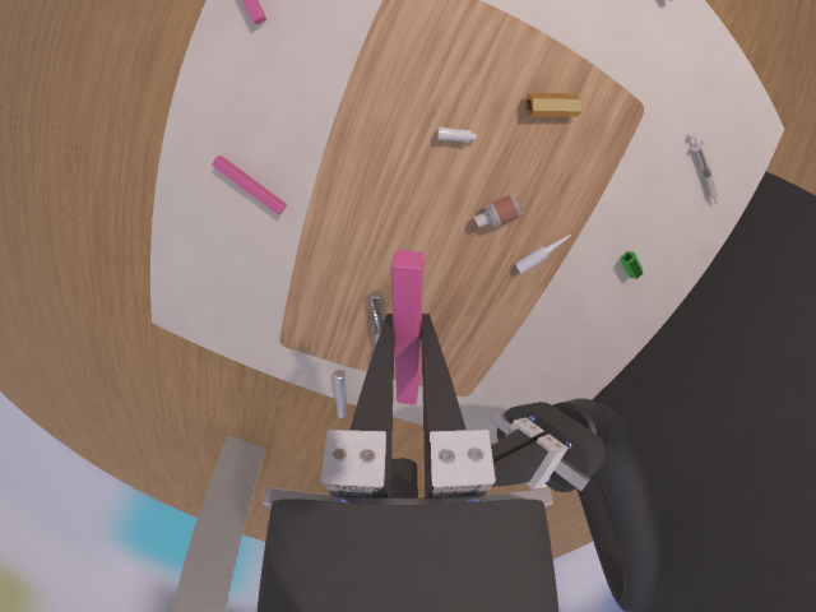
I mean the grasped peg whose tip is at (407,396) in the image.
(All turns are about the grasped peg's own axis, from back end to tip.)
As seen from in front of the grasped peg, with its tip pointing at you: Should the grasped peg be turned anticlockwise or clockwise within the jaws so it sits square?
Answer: clockwise
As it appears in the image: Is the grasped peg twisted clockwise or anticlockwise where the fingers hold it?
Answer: clockwise
